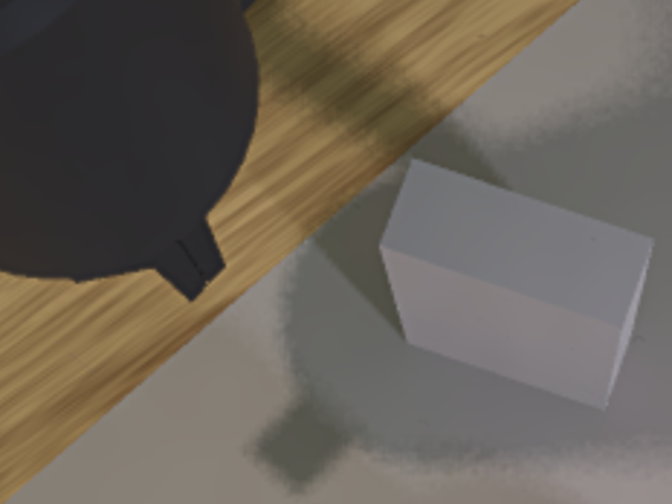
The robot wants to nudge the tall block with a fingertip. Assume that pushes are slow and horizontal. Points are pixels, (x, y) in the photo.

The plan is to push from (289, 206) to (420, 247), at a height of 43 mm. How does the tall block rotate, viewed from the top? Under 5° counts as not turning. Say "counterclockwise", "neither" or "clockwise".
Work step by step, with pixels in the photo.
In the photo, it goes mostly right.
The center of mass is at (517, 296). Projected to the push's height, it's at (517, 277).
The push's line passes through the center of mass.
Pushing right, through the center of mass, slides it with almost no turn.
Answer: neither
